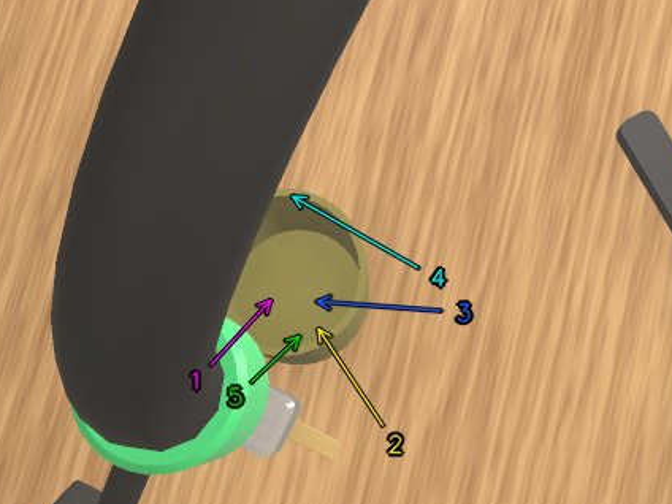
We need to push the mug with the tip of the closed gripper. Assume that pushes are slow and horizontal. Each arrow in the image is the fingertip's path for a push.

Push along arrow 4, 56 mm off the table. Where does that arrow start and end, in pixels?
From (418, 267) to (293, 196)

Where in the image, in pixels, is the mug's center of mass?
(284, 276)

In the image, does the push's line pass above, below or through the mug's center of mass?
Above it

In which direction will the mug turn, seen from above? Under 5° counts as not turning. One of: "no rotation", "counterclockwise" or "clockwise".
counterclockwise
